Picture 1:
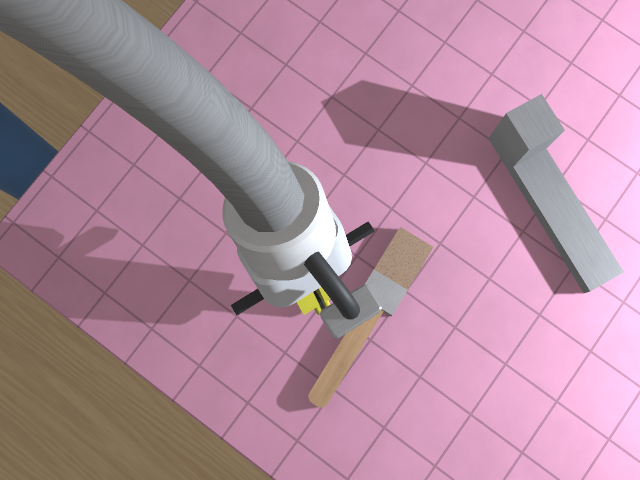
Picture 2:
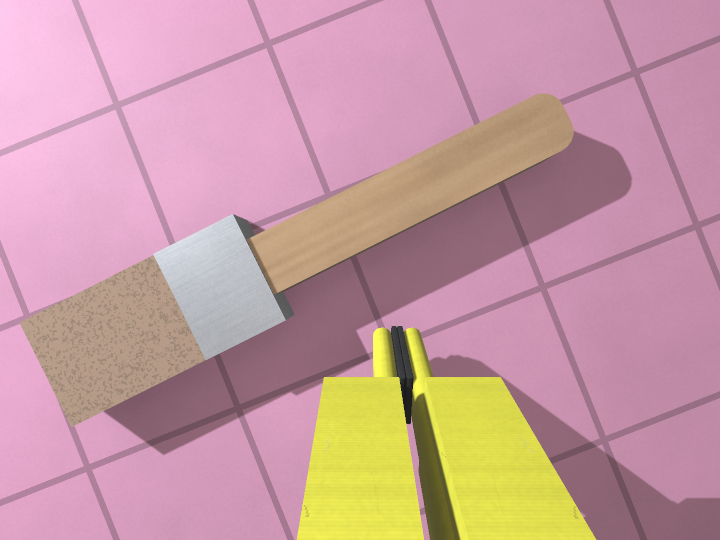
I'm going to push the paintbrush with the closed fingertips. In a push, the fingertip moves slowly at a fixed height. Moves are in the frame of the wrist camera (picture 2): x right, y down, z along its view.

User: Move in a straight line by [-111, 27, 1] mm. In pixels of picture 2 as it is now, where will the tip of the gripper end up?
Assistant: [35, 432]

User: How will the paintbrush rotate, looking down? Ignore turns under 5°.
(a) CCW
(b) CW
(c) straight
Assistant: c
